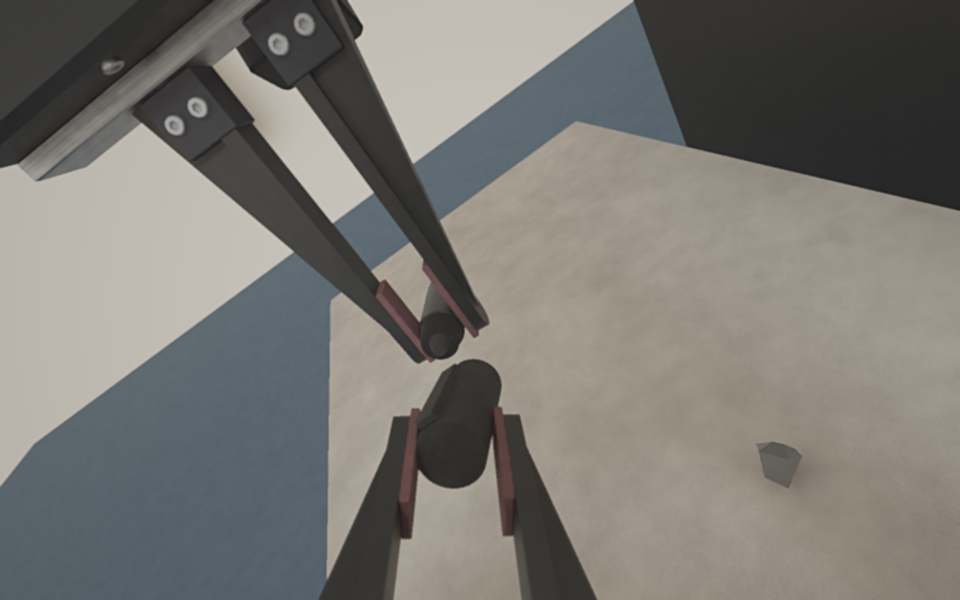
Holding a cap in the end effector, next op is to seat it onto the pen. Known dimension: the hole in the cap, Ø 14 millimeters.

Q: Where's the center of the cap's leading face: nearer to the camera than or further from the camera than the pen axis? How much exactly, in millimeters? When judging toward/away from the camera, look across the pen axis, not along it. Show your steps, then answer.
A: Leading end at (474, 384), pen at (438, 350)
Gap along the axis ≈ 1.9 mm
Pushed straight on, it lands at (474, 380)
Its miss has a component of 27.9 px further from the camera
Scale that way ≈ 2.81 px/mm
Offset = 27.9 / 2.81 = 9.9 mm
Final answer: Further, 9.9 mm
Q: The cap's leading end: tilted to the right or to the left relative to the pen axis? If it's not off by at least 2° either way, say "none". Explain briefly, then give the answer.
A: Leading end at (474, 384)
30 mm back along its center line: (458, 431)
If it were straight, that would be at (474, 450)
The difference has a component of 17.7 px to the left
At about 3.99 px/mm, that's 17.7 / 3.99 = 4.4 mm
Its rear end leans asin(4.4 / 30) = 8° that way, so its leading end points to the right
Final answer: Right
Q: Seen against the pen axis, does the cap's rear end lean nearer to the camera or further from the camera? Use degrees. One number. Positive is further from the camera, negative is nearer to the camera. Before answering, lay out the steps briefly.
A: Leading end at (474, 384)
30 mm back along its center line: (458, 431)
If it were straight, that would be at (474, 450)
The difference has a component of 15.6 px nearer to the camera
At about 3.21 px/mm, that's 15.6 / 3.21 = 4.9 mm
Its rear end leans asin(4.9 / 30) = 9° that way, so its leading end points further from the camera
Final answer: -9
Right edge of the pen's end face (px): (445, 351)
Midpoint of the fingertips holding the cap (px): (456, 424)
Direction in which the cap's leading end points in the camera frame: [0.13, -0.23, 0.97]
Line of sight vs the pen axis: 30°
